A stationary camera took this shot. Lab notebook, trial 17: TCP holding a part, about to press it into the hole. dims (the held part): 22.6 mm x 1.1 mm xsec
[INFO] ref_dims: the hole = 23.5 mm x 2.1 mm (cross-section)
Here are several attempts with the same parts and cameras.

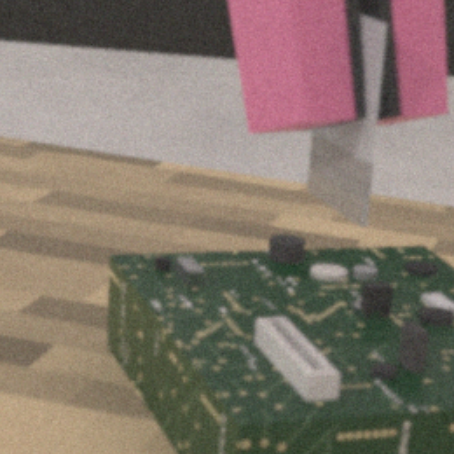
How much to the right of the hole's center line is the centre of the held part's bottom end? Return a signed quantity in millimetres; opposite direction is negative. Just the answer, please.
4.4

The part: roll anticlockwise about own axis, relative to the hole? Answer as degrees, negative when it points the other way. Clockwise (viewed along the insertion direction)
1

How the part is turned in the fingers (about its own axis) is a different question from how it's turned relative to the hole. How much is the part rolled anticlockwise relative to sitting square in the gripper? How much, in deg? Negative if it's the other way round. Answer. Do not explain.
-12

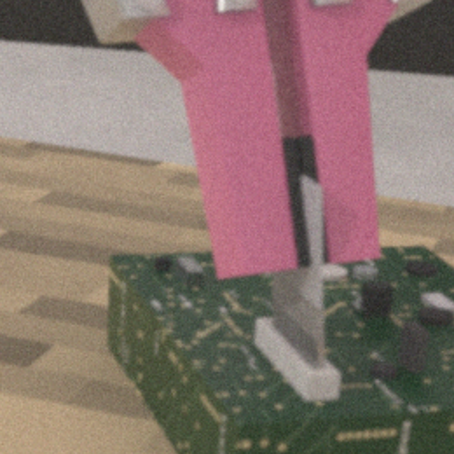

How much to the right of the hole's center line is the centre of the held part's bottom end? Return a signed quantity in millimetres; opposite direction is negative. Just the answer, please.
0.1

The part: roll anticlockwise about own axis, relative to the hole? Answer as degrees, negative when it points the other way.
0

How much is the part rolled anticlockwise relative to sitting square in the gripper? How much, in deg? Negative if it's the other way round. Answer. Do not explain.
0
